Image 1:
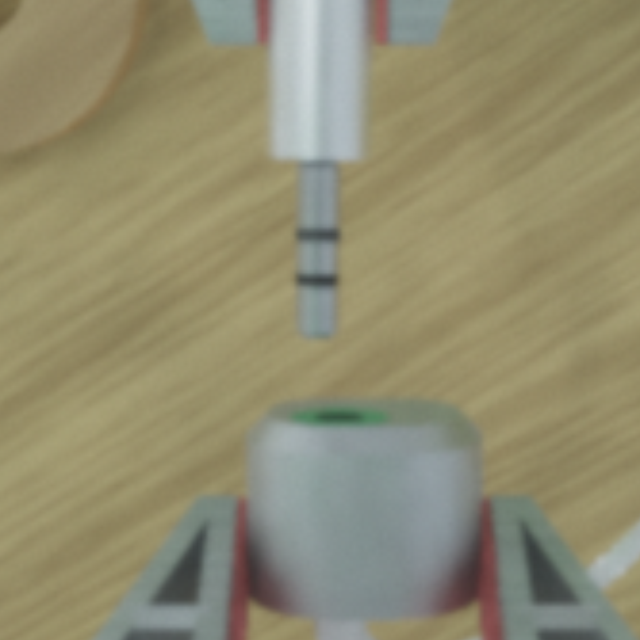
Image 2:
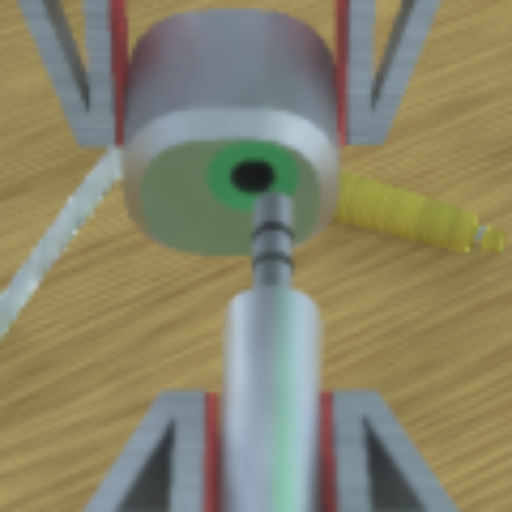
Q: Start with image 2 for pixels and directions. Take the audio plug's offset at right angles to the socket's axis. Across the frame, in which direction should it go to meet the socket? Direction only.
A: left
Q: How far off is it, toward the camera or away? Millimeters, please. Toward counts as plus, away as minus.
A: +3.5 mm
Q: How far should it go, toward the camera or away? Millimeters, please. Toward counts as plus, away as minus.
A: -3.5 mm
